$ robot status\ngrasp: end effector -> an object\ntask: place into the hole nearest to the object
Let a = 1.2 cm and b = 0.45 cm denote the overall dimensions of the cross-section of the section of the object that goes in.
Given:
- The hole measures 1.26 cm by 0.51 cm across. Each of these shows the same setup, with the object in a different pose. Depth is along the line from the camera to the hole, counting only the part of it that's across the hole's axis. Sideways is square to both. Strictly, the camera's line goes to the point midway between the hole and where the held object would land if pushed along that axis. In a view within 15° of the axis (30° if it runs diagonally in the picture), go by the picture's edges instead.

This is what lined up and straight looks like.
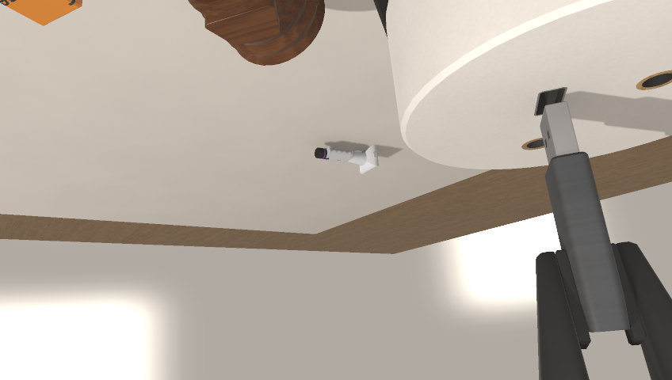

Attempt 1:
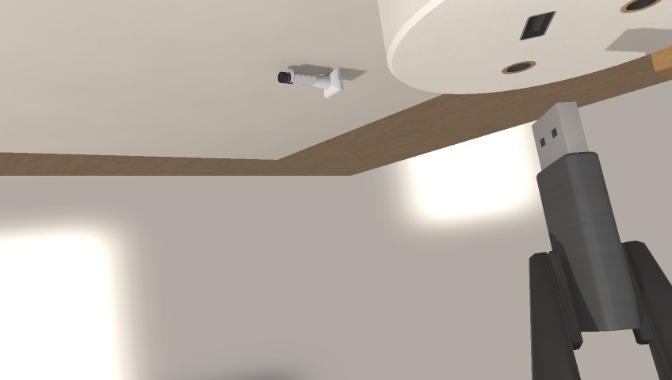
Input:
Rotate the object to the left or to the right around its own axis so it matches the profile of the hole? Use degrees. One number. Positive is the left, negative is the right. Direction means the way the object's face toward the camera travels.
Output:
18
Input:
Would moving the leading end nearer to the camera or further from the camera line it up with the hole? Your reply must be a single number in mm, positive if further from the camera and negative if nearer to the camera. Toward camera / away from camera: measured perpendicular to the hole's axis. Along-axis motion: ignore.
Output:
-1
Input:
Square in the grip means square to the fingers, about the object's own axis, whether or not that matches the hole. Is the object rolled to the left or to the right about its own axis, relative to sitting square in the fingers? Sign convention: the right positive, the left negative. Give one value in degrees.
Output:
21
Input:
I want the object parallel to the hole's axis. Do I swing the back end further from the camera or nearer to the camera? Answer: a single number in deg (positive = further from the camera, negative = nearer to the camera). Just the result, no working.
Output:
10
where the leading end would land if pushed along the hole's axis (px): (535, 29)

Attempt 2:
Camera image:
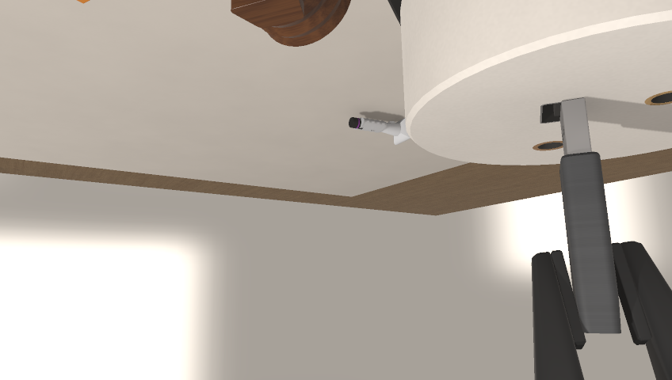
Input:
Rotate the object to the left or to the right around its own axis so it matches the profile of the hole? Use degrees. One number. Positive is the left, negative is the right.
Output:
-1
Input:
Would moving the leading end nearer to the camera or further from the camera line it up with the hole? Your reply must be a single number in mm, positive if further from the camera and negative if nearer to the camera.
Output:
2
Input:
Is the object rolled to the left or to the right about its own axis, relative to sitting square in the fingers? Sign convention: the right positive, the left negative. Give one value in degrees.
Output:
-6
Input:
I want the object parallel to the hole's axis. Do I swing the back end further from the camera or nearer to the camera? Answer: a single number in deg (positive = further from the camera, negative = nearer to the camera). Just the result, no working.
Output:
0
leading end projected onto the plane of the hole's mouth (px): (571, 107)

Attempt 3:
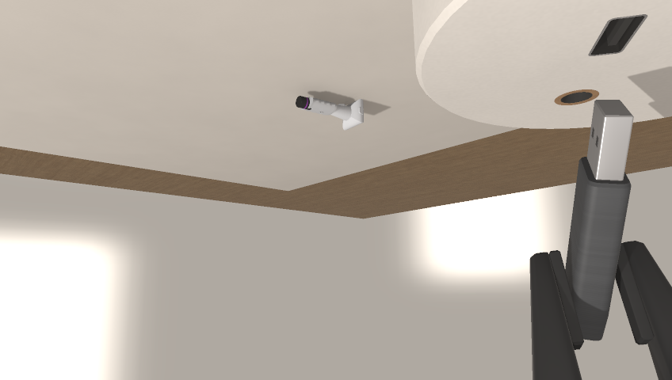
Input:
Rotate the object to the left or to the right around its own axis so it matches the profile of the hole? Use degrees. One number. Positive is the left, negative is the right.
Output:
-7
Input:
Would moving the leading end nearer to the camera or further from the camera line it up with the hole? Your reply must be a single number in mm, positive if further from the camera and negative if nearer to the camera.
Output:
-6
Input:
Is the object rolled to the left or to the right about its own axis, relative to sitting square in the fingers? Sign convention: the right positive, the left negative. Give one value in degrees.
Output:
-8
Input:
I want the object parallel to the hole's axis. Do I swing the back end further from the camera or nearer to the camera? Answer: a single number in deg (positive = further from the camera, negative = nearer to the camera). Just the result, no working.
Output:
-32
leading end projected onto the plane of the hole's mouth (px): (605, 53)
